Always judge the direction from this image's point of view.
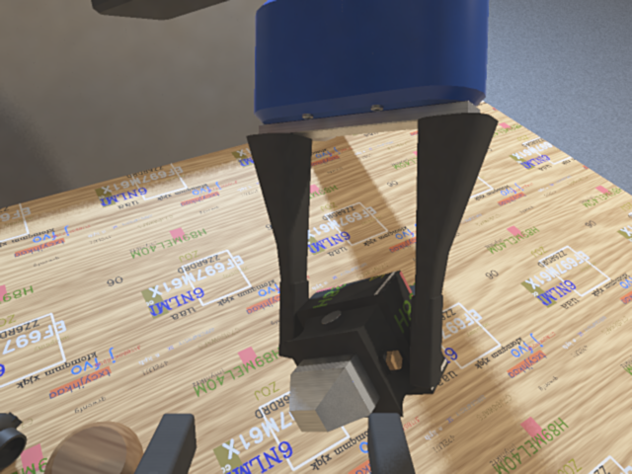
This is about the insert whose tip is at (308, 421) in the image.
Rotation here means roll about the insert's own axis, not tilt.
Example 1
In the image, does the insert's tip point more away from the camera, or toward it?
toward

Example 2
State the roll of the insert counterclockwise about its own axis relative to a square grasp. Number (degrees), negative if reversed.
19
